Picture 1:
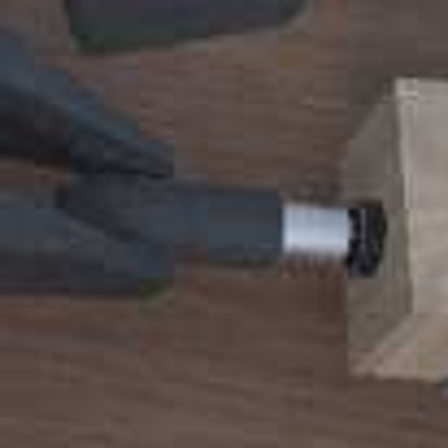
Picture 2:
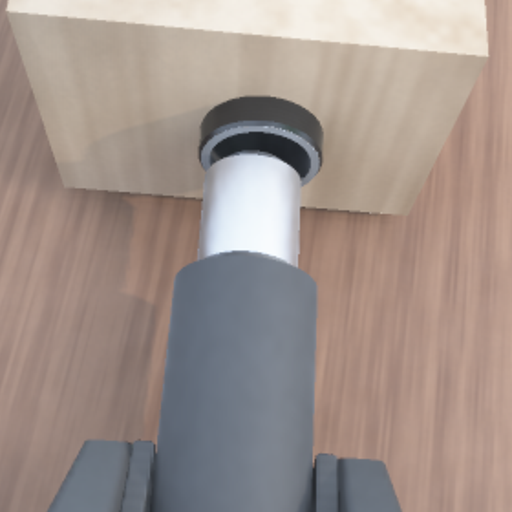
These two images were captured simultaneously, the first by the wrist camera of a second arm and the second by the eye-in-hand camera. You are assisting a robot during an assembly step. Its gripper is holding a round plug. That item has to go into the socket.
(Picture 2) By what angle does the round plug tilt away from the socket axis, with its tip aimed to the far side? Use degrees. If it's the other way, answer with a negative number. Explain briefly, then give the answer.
Tip at (253, 170)
30 mm back along its center line: (235, 444)
If it were straight, that would be at (235, 444)
The difference has a component of 0.0 px to the near side
At about 2.32 px/mm, that's 0.0 / 2.32 = 0.0 mm
Its back end leans asin(0.0 / 30) = 0° that way
Answer: 0
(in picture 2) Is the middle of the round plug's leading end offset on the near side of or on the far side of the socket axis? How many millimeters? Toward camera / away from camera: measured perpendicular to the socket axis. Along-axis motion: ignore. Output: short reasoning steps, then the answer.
Picture 2: tip at (253, 170), socket at (260, 162)
Picture 1: tip at (348, 237), socket at (352, 237)
Let g be the gap along the axis, d the offset away from picture 2's camera, and s the offset to the right in picture 2
s ≈ -0.6 mm
In picture 2 it looks 0.9 mm out along the axis: 0.83 g + 0.56 d = 0.9
In picture 1 it looks 0.1 mm across the axis (down is positive): 0.49 d + 0.87 s = 0.1
Solving: g = 0.2 mm, d = 1.3 mm
Answer: 1.3 mm to the far side
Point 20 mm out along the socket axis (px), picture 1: (236, 226)
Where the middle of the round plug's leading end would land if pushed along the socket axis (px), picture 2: (253, 169)
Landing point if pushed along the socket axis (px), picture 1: (349, 237)
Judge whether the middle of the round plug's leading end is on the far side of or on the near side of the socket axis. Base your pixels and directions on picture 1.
Far side
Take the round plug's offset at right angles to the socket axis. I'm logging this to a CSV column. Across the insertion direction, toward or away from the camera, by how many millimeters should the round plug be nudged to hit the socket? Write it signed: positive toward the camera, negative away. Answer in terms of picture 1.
1.5
